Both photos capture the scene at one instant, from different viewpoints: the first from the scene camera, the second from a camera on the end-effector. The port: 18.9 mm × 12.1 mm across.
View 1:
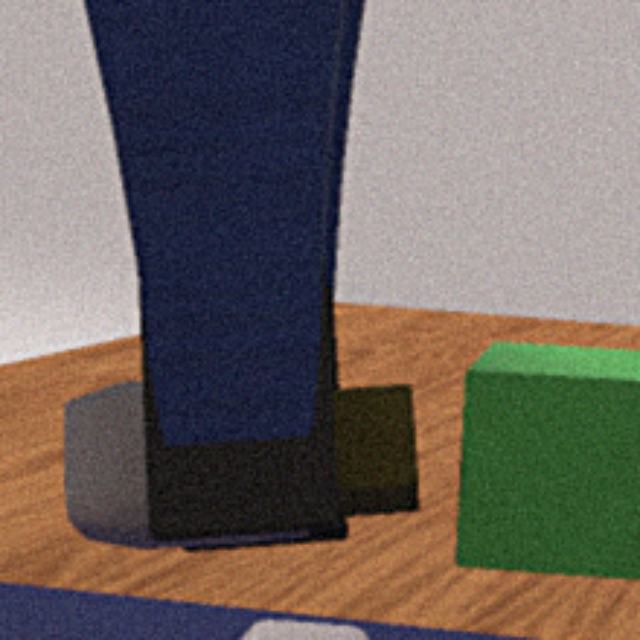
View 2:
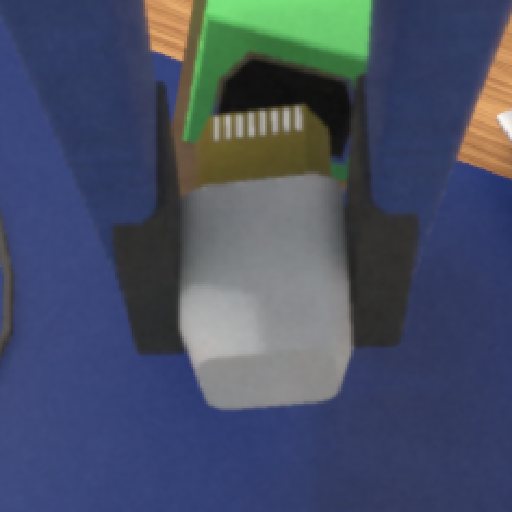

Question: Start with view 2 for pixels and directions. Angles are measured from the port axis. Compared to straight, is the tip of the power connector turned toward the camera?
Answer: Yes
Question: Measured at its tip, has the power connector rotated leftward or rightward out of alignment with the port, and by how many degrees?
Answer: Leftward, 8°
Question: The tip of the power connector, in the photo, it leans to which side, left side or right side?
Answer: left
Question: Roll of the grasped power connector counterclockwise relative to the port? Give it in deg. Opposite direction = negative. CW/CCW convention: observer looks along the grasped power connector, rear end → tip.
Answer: 19
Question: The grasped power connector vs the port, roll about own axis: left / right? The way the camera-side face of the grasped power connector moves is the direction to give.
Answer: left
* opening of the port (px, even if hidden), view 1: (473, 447)
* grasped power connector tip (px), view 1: (416, 446)
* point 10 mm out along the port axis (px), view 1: (381, 441)
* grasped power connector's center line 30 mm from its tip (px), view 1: (139, 467)
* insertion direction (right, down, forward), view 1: [0.99, 0.05, -0.10]
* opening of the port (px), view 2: (288, 107)
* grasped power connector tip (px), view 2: (262, 140)
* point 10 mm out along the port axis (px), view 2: (282, 159)
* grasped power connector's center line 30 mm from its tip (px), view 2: (267, 334)
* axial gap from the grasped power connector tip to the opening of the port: 7 mm
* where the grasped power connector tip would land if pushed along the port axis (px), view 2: (266, 106)
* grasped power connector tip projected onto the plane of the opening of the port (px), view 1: (476, 450)
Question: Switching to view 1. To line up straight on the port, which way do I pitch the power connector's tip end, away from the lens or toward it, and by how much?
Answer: Toward the lens, 7°
